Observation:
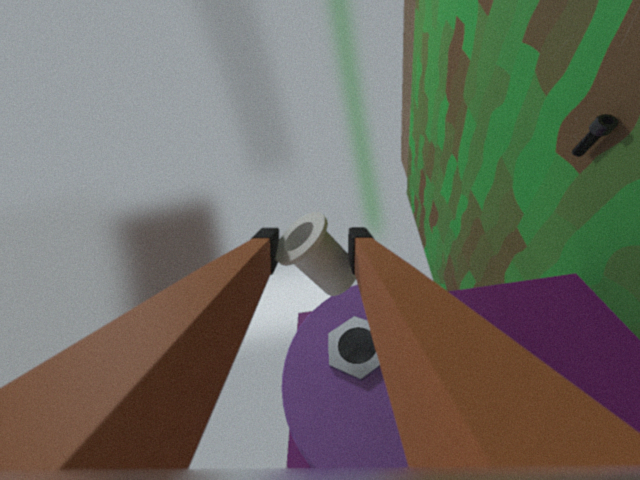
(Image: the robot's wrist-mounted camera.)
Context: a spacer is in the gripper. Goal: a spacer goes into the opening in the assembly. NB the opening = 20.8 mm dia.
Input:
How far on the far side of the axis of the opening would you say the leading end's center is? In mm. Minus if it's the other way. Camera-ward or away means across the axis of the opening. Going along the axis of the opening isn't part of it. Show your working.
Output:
Leading end at (340, 276), opening at (357, 344)
Gap along the axis ≈ 47.7 mm
Pushed straight in, it lands at (356, 338)
Its miss has a component of 6.1 px away from the camera
Scale that way ≈ 1.73 px/mm
Offset = 6.1 / 1.73 = 3.5 mm
So: +3.5
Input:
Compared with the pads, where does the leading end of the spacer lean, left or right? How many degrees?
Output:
37° right
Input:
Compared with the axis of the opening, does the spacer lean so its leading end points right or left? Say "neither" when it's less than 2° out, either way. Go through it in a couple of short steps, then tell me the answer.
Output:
Leading end at (340, 276)
20 mm back along its center line: (311, 249)
If it were straight, that would be at (331, 242)
The difference has a component of 20.6 px left
At about 2.48 px/mm, that's 20.6 / 2.48 = 8.3 mm
Its tail end leans asin(8.3 / 20) = 25° that way, so its leading end points right
So: right
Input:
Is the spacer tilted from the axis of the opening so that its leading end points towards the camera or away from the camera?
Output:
towards
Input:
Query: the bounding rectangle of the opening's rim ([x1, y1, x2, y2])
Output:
[337, 327, 377, 364]
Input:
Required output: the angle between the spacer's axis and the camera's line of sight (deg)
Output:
53
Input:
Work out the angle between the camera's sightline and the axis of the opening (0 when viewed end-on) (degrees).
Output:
32
